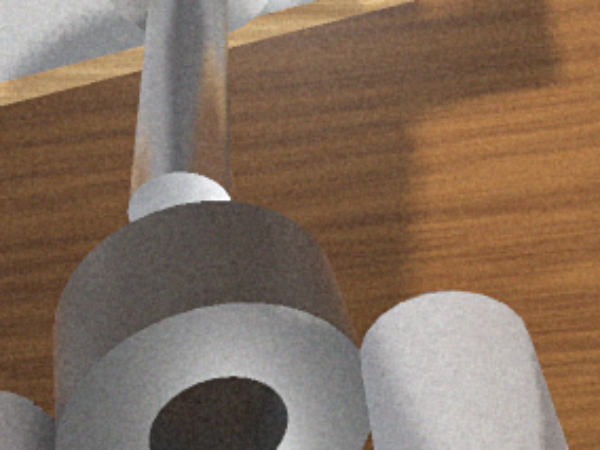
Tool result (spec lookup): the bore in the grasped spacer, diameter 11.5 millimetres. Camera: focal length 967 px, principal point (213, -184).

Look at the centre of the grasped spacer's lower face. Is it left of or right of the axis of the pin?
right

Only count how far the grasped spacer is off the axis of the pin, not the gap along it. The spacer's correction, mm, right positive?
-2 mm
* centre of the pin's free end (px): (180, 212)
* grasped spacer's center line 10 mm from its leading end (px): (215, 411)
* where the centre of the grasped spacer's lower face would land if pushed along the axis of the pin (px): (198, 220)
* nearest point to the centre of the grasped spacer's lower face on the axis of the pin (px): (177, 306)
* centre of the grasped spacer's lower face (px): (197, 315)
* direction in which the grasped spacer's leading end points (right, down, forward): [-0.16, -0.32, 0.93]

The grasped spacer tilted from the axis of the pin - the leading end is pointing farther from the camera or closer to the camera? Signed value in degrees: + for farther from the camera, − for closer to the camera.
5

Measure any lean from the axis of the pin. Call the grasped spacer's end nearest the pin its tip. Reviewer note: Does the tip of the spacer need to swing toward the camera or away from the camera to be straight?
The tip needs to swing 5° toward the camera.

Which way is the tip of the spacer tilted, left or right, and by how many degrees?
Left, 9 degrees

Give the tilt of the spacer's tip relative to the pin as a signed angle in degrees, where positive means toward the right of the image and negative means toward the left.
-9°
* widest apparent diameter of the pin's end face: 105 px
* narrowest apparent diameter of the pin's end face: 79 px

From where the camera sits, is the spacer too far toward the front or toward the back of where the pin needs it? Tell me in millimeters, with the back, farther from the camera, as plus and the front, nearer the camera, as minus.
+1 mm
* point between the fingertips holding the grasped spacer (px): (213, 396)
